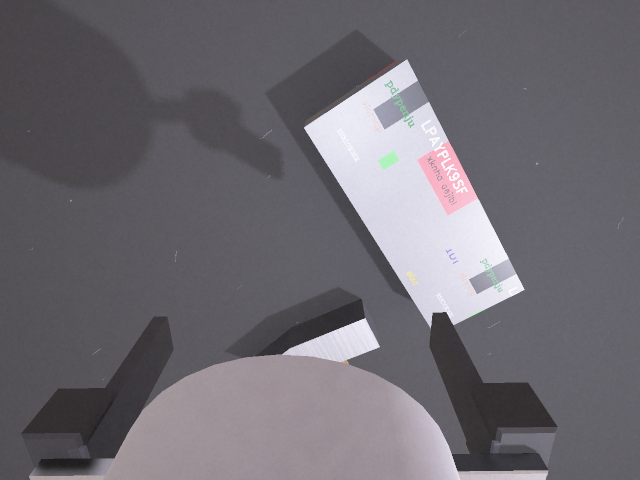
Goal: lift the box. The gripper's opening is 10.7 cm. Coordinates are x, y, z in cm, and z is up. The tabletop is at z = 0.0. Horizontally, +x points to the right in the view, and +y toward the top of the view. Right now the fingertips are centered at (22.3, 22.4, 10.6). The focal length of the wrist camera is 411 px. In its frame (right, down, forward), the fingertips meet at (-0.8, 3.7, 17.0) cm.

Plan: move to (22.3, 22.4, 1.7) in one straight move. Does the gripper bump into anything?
Yes.

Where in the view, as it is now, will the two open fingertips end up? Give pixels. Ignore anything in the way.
(219, 247) and (394, 244)

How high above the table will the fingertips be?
1.7 cm
